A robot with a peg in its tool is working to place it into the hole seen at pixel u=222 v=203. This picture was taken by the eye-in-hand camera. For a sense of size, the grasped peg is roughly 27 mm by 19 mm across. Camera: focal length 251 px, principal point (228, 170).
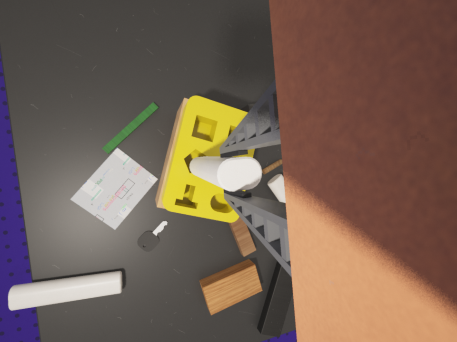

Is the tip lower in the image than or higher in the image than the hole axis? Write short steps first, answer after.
Tip at (202, 166), hole at (222, 203)
Gap along the axis ≈ 6.9 mm
Pushed straight in, it lands at (201, 166)
Its miss has a component of 37.6 px up in the image
Scale that way ≈ 0.96 px/mm
Offset = 37.6 / 0.96 = 39.2 mm
Answer: higher
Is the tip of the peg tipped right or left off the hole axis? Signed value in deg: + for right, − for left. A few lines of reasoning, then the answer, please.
Tip at (202, 166)
50 mm back along its center line: (214, 168)
If it were straight, that would be at (215, 165)
The difference has a component of 1.2 px left
At about 1.2 px/mm, that's 1.2 / 1.2 = 1.0 mm
Its tail end leans asin(1.0 / 50) = 1° that way, so its tip points right
Answer: 1
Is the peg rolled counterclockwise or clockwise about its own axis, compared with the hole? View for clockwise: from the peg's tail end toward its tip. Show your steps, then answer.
Across its tip, its midline runs from (202, 157) to (203, 174)
Matched to the hole, that would run from (204, 158) to (200, 174)
So it's rolled about 19° counterclockwise
Answer: counterclockwise
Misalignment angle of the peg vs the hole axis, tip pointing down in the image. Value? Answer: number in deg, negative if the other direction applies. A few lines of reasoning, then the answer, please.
Tip at (202, 166)
50 mm back along its center line: (214, 168)
If it were straight, that would be at (215, 165)
The difference has a component of 3.1 px down in the image
At about 1.23 px/mm, that's 3.1 / 1.23 = 2.5 mm
Its tail end leans asin(2.5 / 50) = 3° that way, so its tip points up in the image
Answer: -3
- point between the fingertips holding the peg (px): (225, 172)
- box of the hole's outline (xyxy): [210, 193, 234, 213]
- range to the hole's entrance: 26.7 cm
